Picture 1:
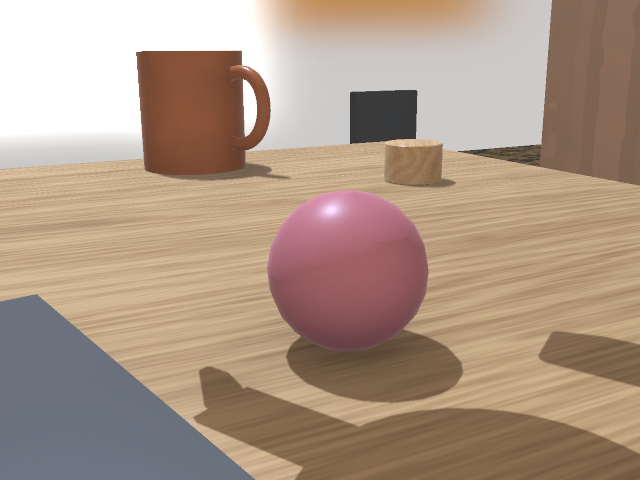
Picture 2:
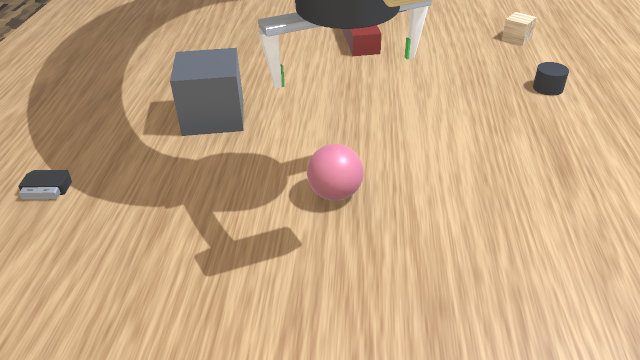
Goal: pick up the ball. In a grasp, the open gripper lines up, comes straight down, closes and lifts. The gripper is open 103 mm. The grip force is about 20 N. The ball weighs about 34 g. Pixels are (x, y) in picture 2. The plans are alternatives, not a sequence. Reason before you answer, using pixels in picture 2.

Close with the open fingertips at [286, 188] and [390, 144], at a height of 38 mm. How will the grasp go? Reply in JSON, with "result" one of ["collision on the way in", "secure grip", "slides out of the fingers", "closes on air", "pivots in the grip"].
Way in: clear.
The fingers overlap it by 7 mm from their tips.
They meet a corner or a slope.
That's too steep for friction to hold.
Answer: {"result": "slides out of the fingers"}

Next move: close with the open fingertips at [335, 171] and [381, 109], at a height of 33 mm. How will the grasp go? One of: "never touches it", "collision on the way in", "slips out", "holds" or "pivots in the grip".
Way in: a finger hits the ball at [333, 160].
Answer: collision on the way in
